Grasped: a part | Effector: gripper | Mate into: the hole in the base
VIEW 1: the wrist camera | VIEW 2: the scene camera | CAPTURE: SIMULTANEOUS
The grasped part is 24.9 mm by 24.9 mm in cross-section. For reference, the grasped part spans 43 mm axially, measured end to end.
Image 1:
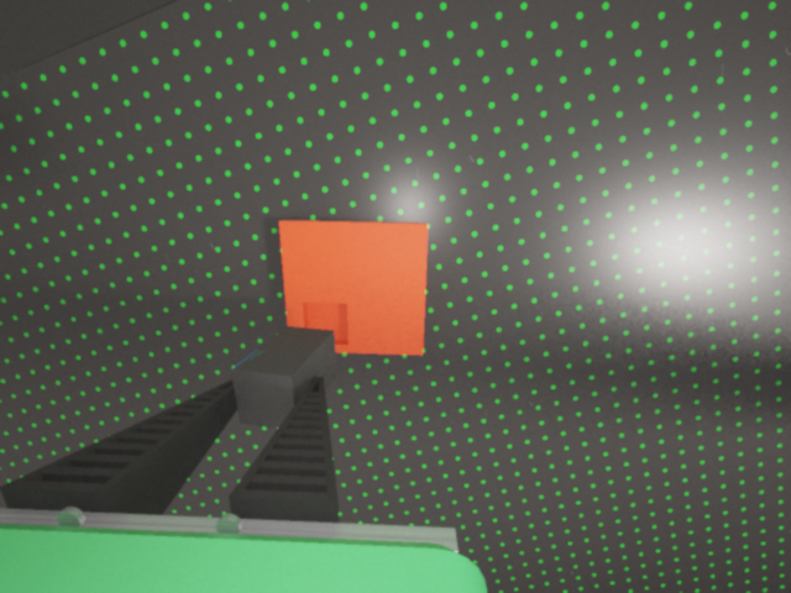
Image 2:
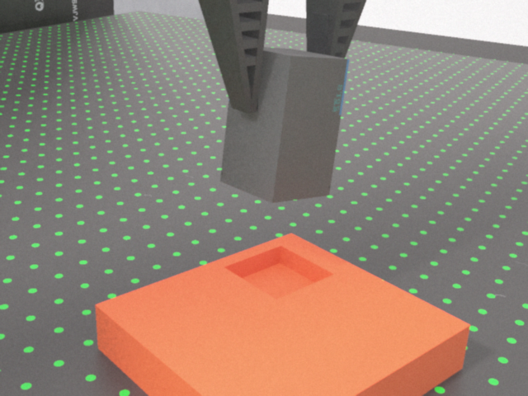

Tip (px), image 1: (312, 350)
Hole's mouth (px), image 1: (325, 324)
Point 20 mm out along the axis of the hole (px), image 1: (316, 337)
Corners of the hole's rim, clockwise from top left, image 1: (302, 302), (347, 303), (348, 345), (305, 343)
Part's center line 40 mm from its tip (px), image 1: (268, 396)
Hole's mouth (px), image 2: (278, 270)
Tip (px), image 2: (274, 188)
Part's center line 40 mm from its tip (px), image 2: (290, 62)
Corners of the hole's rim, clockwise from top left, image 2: (223, 267), (281, 245), (334, 274), (276, 299)
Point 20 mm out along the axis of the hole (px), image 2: (281, 215)
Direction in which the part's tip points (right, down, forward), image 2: [-0.12, 0.96, 0.26]
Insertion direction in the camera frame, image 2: [-0.04, 0.92, 0.39]
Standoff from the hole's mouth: 28.2 mm
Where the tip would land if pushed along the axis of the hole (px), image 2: (270, 266)
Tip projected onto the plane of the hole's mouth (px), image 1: (326, 330)
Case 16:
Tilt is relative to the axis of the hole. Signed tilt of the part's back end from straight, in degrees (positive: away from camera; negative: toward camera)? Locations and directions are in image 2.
+7.9°
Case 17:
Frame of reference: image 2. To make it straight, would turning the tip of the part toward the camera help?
No
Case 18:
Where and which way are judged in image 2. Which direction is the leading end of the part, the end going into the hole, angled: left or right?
left
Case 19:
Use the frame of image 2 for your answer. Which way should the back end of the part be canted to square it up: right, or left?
It should be canted left.
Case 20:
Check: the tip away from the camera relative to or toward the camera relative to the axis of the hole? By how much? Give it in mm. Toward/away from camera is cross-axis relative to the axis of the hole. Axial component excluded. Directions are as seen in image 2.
Away, 2.7 mm
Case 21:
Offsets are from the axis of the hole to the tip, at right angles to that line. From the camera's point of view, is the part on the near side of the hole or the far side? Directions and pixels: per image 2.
The far side.
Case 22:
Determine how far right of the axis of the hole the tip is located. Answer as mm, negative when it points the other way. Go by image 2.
-2.8
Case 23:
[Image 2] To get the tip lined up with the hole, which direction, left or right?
Right
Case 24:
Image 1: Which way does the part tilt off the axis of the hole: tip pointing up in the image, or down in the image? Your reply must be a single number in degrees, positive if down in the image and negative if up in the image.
-2.6
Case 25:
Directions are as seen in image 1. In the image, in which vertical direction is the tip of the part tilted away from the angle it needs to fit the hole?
Up
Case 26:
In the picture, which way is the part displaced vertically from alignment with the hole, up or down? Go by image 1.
Down
